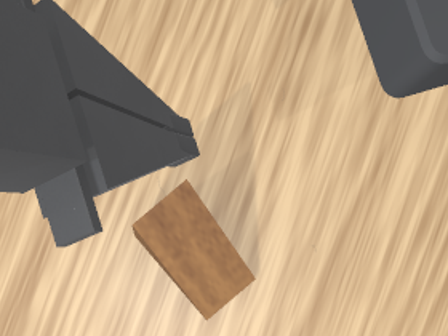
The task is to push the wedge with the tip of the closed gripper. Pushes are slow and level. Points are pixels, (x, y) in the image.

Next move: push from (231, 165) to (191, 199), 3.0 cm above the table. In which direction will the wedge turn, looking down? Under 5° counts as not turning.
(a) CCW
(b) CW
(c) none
a
